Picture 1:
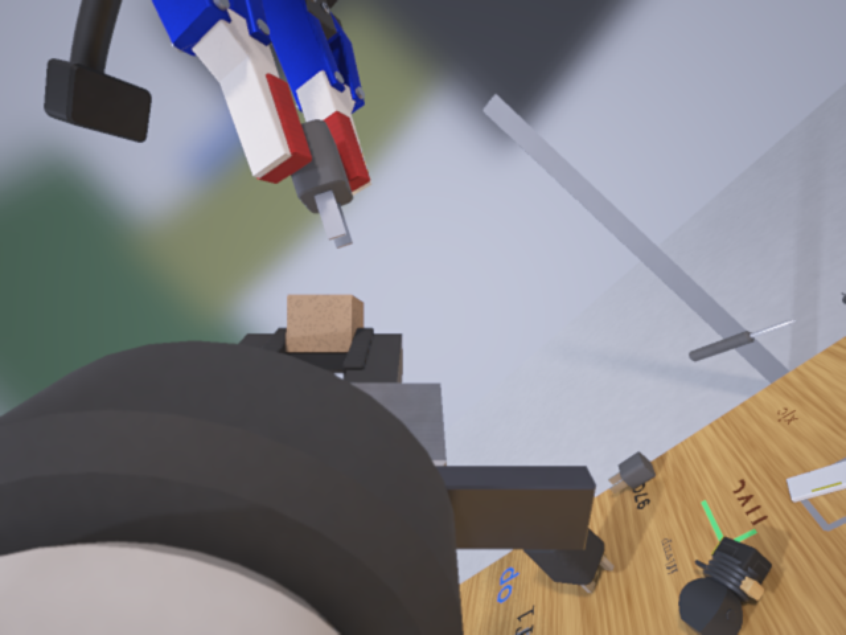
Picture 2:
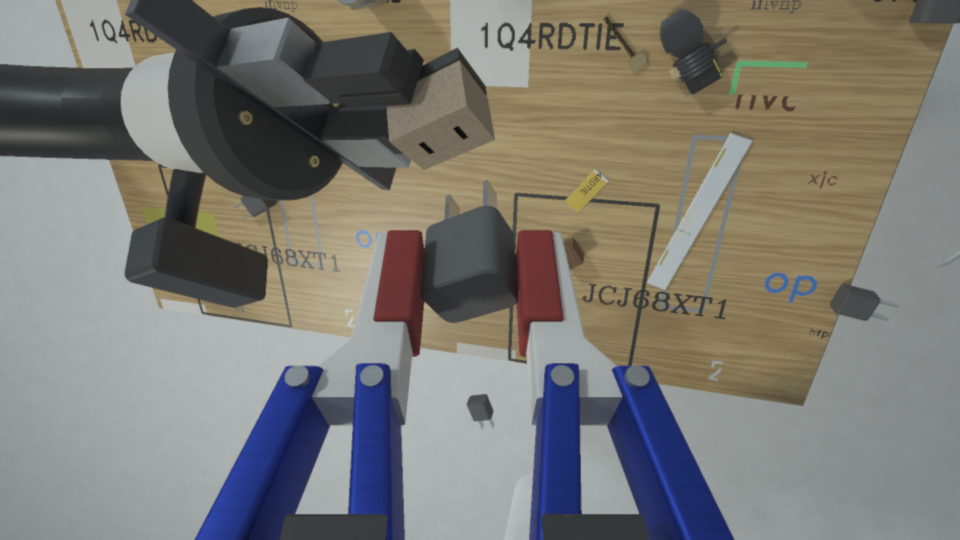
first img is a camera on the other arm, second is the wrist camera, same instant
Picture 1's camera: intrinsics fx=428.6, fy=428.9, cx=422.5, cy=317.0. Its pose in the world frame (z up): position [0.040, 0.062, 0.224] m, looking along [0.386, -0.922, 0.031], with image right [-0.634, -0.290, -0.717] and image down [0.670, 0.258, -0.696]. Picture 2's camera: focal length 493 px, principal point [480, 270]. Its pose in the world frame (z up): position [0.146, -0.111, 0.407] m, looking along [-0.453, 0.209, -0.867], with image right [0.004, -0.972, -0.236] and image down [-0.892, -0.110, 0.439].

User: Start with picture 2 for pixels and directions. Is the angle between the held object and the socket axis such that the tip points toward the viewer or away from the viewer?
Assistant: away

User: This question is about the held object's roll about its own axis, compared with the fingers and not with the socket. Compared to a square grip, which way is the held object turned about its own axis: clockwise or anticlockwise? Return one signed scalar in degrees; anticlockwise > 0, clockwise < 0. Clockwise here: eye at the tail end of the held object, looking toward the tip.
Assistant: 27

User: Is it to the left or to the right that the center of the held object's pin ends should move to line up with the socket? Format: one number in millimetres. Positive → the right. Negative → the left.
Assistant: -6

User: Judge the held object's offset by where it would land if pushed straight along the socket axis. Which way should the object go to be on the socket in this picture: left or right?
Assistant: left

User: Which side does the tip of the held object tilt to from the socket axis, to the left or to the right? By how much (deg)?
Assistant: 7° right

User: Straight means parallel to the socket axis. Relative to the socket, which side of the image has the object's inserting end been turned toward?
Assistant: Right

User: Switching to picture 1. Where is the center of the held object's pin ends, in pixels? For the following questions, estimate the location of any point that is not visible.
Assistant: [341, 242]

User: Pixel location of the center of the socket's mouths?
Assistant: [329, 298]

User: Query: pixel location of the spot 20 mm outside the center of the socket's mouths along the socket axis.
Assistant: [330, 240]

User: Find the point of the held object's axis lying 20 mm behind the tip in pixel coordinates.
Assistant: [324, 189]

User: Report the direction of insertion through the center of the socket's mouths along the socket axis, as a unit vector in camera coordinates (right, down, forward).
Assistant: [0.00, 1.00, -0.06]

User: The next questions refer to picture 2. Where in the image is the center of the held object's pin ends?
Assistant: [471, 193]

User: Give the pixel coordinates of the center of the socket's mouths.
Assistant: [443, 140]

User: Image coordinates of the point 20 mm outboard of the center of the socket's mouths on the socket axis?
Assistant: [450, 194]

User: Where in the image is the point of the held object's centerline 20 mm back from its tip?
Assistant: [470, 242]

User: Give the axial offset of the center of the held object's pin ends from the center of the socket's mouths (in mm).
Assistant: 21

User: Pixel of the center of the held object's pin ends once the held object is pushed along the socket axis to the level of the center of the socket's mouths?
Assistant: [462, 138]

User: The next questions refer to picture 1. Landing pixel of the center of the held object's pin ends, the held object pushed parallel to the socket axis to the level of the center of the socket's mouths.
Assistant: [340, 300]

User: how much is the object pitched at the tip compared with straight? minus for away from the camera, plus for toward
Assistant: +5°
